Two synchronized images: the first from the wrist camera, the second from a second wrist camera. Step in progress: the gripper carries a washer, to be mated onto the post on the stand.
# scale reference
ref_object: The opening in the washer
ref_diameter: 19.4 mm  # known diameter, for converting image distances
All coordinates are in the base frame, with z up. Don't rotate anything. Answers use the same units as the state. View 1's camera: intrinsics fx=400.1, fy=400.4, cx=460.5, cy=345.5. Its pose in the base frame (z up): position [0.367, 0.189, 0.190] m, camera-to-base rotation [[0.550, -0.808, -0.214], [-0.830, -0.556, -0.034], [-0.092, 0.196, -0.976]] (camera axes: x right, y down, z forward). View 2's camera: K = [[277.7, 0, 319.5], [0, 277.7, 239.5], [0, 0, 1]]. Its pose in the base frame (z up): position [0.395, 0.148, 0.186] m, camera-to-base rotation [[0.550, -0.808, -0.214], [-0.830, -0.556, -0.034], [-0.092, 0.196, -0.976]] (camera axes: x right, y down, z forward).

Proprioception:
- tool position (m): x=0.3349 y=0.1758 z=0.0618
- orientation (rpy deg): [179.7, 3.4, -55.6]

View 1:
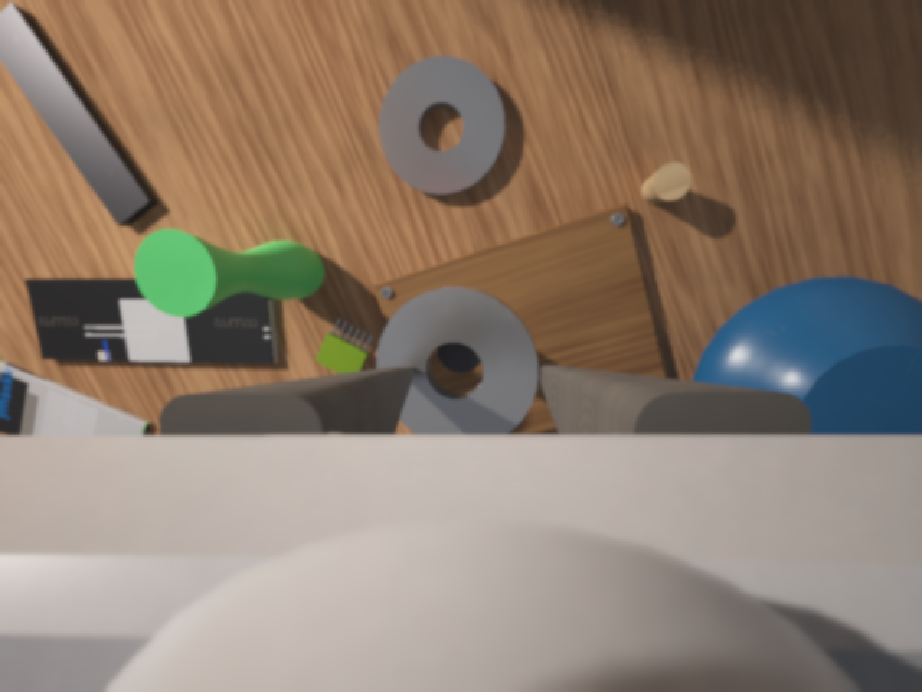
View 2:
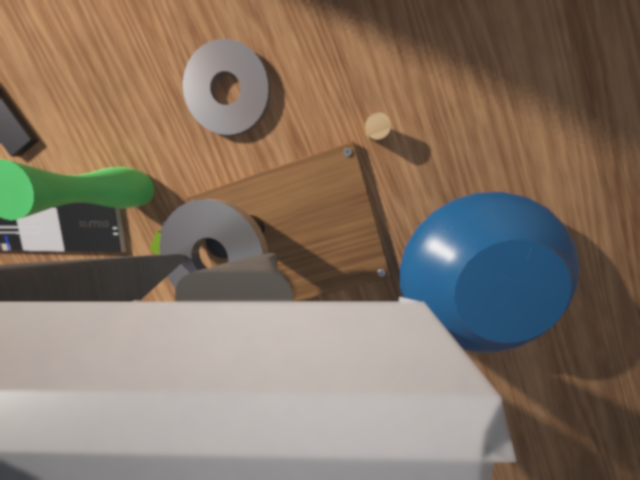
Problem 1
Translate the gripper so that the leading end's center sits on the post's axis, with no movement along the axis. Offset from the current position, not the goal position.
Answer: x=0.0043 y=0.0024 z=0.0000
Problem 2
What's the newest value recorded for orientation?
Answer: [179.7, 3.4, -55.6]
